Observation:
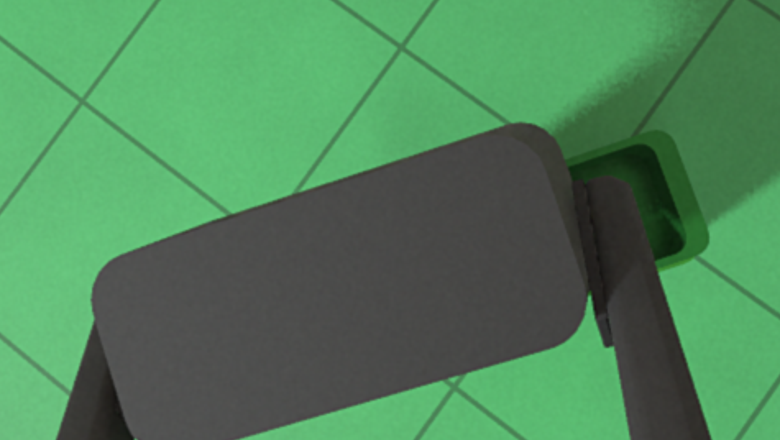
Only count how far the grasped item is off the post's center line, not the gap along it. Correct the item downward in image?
No
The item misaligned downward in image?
Yes
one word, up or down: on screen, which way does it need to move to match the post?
up
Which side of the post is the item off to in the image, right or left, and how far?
Left, 16 mm
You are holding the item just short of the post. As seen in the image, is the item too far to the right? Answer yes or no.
No
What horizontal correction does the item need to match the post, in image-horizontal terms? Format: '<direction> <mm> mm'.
right 16 mm
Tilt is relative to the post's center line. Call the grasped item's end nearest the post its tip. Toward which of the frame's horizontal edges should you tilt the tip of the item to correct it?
Toward the bottom edge
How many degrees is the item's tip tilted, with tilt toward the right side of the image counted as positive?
4°
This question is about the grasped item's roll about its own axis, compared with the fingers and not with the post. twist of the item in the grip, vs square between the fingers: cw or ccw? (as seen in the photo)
ccw
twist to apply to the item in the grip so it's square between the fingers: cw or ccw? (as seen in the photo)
cw
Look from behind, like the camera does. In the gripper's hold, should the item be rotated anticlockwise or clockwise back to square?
It should be rotated clockwise by 5 degrees.
